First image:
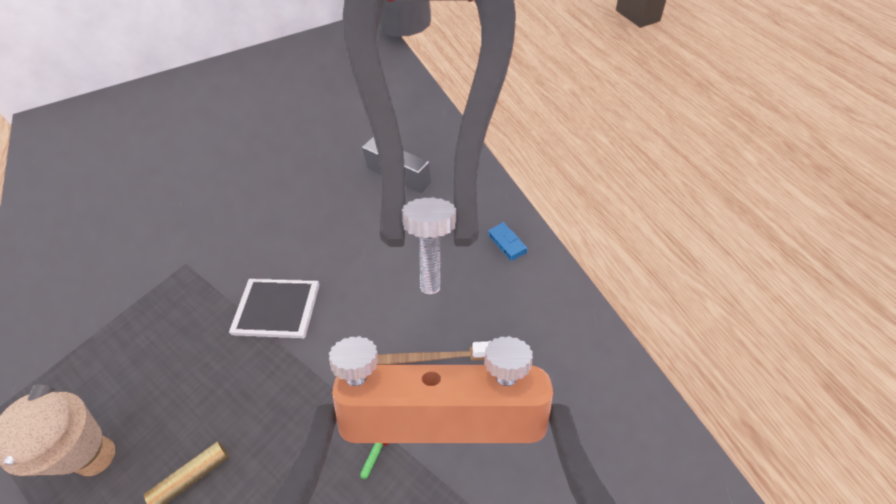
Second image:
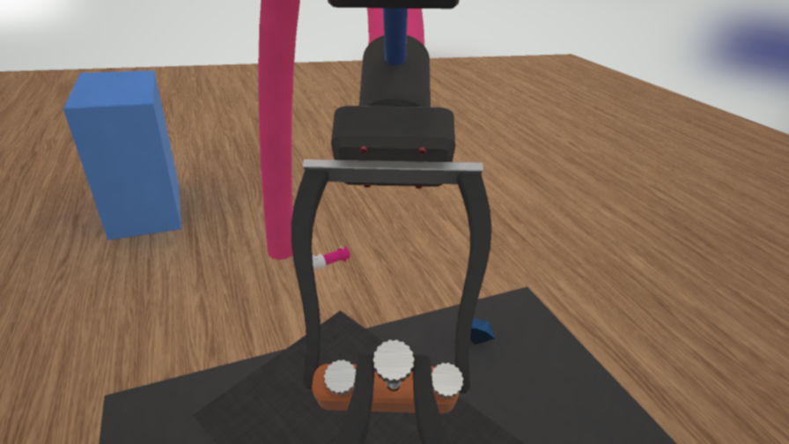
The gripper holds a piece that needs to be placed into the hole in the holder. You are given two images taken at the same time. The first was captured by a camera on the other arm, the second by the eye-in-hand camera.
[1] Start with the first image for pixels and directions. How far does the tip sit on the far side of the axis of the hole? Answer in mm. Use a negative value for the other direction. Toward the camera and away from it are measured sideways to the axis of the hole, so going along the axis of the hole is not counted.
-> 7
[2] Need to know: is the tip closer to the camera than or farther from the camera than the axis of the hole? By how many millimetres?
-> 7 mm farther
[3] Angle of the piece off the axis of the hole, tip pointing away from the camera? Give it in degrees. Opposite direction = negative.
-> 0
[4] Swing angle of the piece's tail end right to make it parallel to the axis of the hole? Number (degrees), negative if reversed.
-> 0
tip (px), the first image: (430, 288)
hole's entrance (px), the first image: (431, 378)
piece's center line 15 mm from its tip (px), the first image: (429, 245)
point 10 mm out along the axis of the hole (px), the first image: (430, 355)
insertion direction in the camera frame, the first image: [0.00, 0.85, 0.53]
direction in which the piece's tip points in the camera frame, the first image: [0.00, 0.84, 0.53]
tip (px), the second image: (393, 381)
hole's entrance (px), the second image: (393, 384)
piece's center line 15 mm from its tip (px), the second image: (393, 369)
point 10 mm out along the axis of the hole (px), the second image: (393, 378)
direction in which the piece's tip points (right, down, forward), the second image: [0.00, 0.59, 0.81]
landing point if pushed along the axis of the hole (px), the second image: (393, 401)
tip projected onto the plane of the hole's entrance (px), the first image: (431, 362)
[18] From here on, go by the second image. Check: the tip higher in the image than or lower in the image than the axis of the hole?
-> lower
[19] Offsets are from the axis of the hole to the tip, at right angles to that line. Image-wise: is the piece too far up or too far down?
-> Too far down
